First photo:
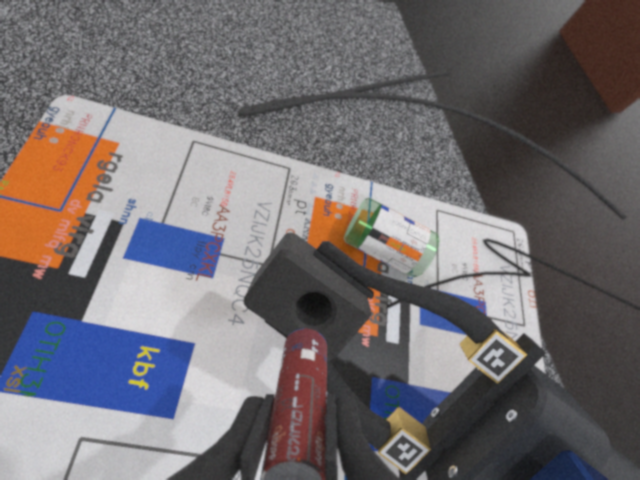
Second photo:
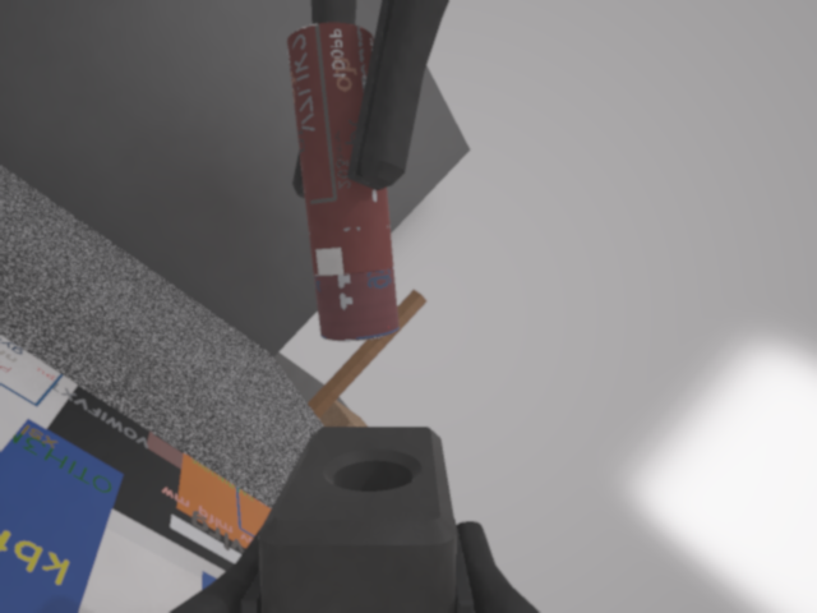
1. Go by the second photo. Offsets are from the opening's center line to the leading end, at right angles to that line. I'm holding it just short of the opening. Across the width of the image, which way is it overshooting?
To the left.

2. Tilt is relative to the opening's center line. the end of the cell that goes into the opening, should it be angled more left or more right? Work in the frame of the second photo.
left

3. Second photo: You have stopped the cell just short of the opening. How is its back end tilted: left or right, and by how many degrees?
Left, 4.9°

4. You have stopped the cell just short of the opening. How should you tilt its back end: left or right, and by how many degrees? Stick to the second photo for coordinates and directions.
Right, 4.9°

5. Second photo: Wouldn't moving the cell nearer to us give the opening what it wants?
Yes

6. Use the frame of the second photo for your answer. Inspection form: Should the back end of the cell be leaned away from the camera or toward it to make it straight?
The back end should be leaned 1.7° away from the camera.

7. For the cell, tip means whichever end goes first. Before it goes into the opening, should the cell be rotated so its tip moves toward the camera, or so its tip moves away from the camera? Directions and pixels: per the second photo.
It should be rotated so its tip moves toward the camera.
